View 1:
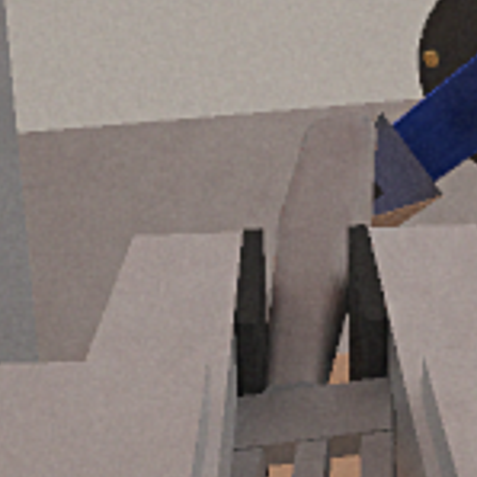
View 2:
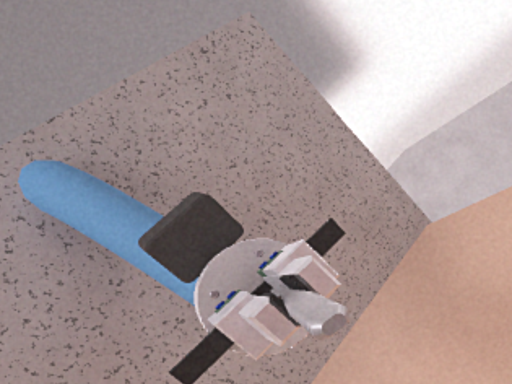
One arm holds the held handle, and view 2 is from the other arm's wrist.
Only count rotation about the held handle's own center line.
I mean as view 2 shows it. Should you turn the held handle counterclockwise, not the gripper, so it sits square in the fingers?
yes
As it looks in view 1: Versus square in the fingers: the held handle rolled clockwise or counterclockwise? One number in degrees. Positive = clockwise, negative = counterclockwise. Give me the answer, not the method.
-8.6
